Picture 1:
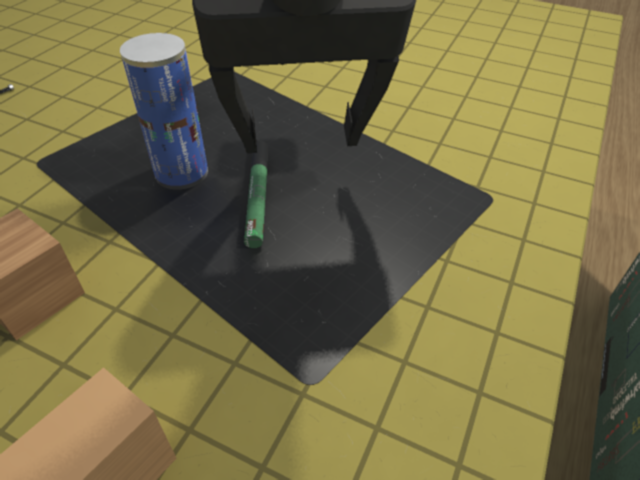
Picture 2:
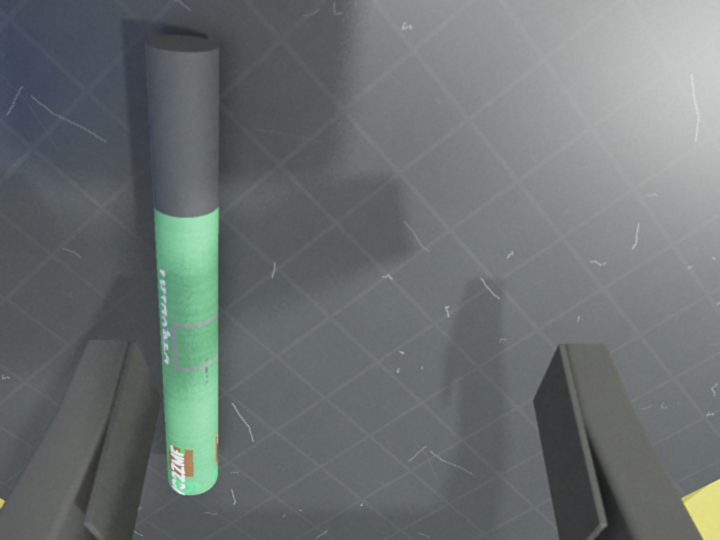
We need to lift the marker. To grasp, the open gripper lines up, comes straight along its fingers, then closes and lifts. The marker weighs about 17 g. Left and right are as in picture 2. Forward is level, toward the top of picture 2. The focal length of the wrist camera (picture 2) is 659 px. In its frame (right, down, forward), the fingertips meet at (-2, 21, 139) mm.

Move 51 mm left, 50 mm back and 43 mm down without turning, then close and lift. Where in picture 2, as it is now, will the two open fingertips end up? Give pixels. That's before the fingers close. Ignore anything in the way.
(46, 409) and (320, 410)

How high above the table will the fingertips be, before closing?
11 mm

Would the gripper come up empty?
No

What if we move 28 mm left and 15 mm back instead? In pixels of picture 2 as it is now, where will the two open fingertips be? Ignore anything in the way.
(32, 423) and (408, 425)

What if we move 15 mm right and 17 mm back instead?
(227, 428) and (598, 430)
